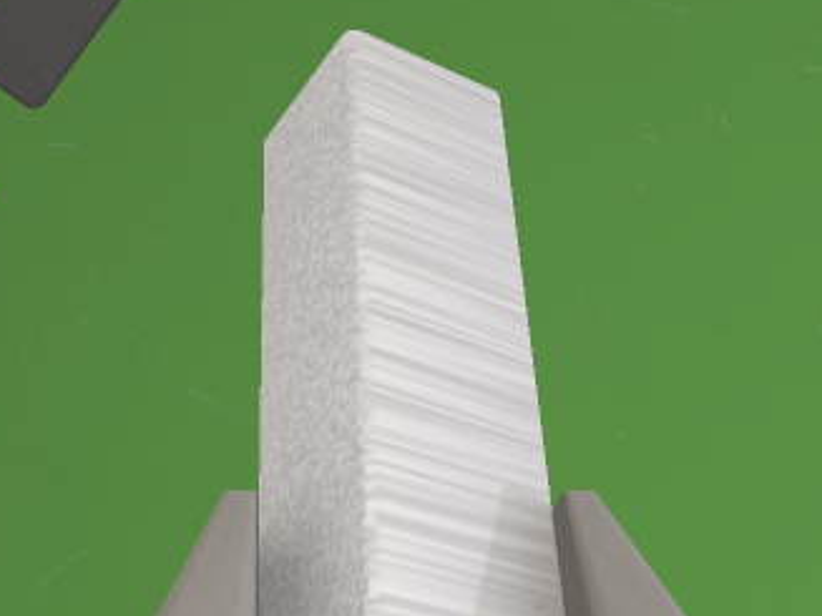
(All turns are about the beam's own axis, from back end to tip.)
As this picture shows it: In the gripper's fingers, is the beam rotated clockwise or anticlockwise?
Clockwise
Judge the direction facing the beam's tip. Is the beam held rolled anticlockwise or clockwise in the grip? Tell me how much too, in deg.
Anticlockwise, 29 degrees
